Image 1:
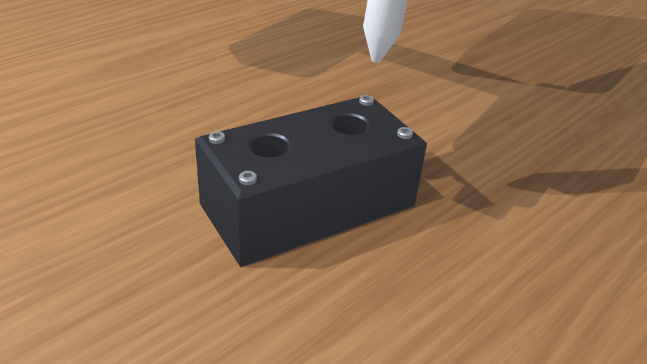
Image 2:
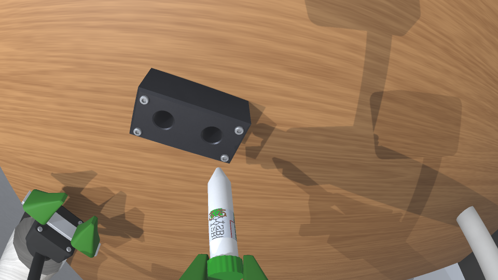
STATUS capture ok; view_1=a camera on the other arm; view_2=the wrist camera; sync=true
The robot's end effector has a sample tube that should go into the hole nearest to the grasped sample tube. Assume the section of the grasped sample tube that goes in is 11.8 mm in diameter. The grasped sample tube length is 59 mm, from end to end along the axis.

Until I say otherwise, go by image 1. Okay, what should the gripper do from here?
Swing the sample tube's rear end 4° left, pivoting on its leading end. Move the sample tube 6.2 mm left and 1.3 mm towards the camera. Then push it straight in.
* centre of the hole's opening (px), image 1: (349, 123)
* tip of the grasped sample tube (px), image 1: (375, 60)
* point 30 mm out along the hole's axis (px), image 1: (358, 41)
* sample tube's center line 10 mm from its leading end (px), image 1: (381, 30)
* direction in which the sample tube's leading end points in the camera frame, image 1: [-0.13, 0.80, 0.59]
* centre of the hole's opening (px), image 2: (212, 135)
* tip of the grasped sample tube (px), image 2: (218, 169)
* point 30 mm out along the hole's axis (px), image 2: (209, 171)
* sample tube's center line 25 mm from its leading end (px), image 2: (220, 208)
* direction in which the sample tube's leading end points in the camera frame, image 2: [-0.13, -0.64, 0.75]
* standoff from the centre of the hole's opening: 23.5 mm
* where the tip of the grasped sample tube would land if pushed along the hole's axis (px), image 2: (219, 141)
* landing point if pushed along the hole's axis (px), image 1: (368, 123)
